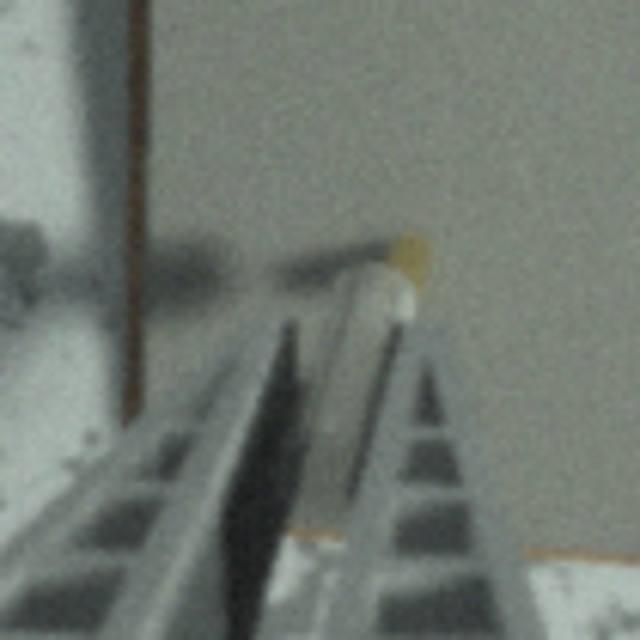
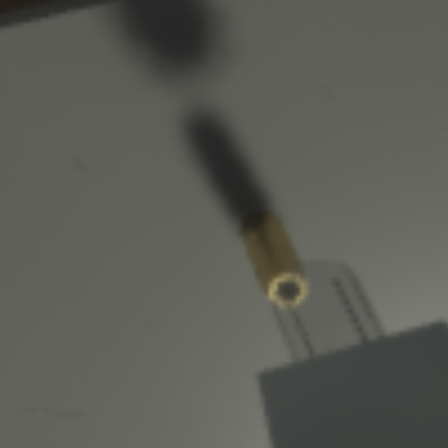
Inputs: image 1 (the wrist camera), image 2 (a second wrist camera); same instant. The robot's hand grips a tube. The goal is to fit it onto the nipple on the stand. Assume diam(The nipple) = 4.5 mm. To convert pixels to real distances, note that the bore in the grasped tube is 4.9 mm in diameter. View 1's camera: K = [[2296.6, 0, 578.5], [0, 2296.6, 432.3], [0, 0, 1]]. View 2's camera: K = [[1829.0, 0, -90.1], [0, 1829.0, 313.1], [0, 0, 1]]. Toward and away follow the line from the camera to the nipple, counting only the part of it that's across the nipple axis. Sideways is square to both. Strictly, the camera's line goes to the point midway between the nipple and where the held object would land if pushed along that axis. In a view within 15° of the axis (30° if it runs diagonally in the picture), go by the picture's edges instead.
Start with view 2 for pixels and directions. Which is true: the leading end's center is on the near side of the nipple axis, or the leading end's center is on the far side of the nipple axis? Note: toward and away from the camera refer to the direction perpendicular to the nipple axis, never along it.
near side

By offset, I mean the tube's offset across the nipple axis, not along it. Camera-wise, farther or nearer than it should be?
Nearer

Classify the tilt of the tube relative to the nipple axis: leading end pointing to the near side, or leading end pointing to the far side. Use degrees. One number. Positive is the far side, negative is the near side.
-0.1

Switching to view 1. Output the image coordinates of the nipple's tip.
(400, 296)

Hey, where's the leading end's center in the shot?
(372, 301)

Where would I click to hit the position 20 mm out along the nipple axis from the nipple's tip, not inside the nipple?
(382, 368)

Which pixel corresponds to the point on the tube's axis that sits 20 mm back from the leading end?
(352, 376)

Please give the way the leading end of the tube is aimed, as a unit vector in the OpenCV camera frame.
[0.00, -0.38, 0.93]

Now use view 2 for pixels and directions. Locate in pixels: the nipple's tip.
(288, 290)

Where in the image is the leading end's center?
(316, 298)

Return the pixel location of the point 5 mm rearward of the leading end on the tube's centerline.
(328, 323)

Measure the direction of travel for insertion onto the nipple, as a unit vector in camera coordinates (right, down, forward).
[0.00, -0.44, 0.90]

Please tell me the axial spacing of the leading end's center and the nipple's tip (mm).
7

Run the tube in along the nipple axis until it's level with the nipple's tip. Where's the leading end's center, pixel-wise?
(301, 266)

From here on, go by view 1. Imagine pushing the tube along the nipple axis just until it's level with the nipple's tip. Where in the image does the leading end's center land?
(378, 278)
